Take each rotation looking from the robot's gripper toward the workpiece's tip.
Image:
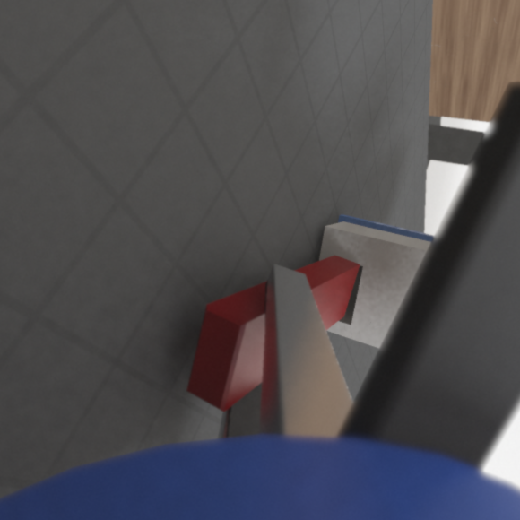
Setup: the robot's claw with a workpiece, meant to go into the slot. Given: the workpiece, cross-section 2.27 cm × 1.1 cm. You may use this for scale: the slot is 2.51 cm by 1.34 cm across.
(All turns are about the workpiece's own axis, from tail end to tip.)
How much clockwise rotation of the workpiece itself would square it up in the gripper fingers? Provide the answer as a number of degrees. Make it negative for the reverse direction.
7
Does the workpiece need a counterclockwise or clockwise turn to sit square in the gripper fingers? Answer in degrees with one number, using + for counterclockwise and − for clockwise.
-7
